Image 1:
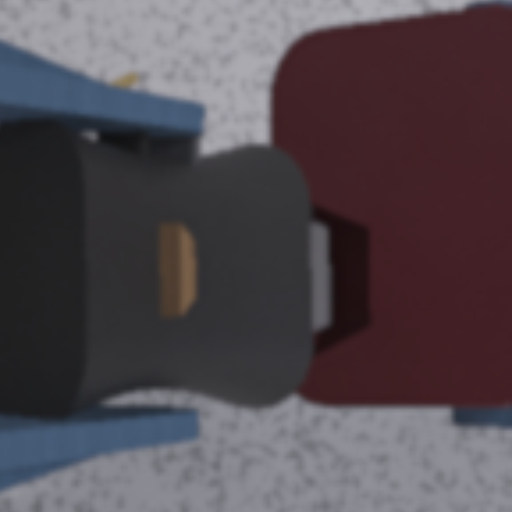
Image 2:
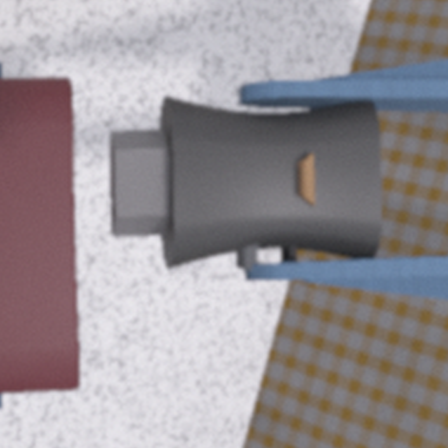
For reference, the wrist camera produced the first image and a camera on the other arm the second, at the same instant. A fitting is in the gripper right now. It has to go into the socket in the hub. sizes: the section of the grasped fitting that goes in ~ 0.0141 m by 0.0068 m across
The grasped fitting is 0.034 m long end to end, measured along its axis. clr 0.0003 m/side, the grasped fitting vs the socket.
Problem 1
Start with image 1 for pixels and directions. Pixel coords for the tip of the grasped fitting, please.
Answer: (298, 277)

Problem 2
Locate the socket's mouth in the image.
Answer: (336, 278)

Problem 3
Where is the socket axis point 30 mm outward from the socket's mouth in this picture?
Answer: (116, 273)

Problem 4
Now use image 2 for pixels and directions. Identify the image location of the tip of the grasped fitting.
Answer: (112, 183)

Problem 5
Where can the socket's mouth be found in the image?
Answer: (65, 184)

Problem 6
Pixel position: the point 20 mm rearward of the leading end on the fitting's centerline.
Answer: (262, 180)

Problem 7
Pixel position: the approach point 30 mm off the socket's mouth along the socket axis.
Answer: (291, 180)

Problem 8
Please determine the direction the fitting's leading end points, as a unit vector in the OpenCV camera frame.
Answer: [-0.94, 0.03, -0.34]

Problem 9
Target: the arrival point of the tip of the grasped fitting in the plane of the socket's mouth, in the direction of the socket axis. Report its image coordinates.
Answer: (65, 184)

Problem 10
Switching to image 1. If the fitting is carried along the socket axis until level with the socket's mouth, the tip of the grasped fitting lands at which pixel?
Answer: (337, 278)
